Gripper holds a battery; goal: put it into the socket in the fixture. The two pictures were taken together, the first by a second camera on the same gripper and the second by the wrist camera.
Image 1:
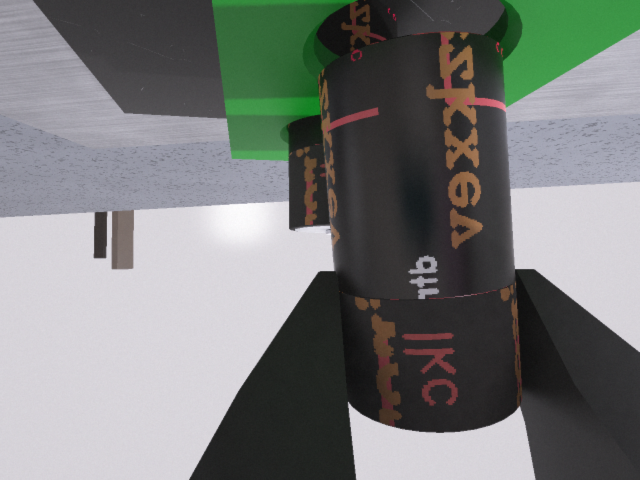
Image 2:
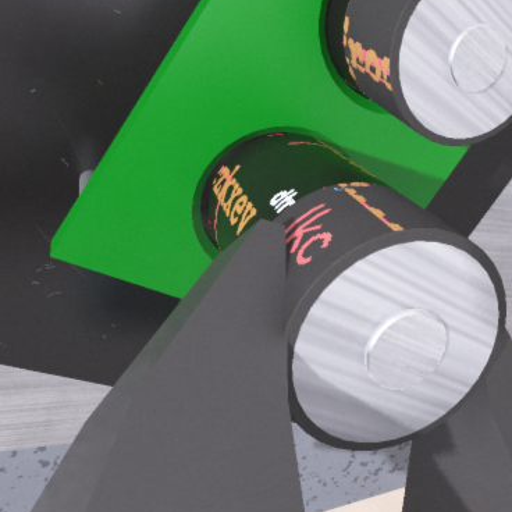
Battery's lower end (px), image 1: (405, 70)
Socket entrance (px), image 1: (406, 55)
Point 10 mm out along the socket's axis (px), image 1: (407, 109)
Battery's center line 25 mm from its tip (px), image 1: (415, 204)
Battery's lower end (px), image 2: (287, 206)
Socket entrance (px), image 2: (282, 207)
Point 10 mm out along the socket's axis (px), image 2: (295, 228)
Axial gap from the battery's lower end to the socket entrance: 2.2 mm
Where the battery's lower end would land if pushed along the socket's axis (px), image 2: (284, 202)
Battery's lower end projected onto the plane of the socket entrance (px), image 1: (405, 59)
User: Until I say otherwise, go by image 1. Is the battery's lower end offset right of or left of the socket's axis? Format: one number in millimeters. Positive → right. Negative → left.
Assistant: -0.2
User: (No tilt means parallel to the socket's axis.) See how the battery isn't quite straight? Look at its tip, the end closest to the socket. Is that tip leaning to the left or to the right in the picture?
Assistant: Left
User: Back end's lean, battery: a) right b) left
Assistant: a
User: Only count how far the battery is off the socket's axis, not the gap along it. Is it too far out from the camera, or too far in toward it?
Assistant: Too far out from the camera, 1.3 mm.
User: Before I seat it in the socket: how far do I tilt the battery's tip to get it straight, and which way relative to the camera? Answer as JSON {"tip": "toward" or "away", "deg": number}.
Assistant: {"tip": "away", "deg": 7.3}
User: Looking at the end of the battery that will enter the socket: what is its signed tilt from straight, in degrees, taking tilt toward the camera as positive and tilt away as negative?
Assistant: 7.3°
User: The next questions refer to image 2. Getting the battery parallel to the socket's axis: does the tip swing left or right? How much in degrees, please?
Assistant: 0.5 degrees left
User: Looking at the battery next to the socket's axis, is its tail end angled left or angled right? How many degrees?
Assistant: 0.5 degrees left
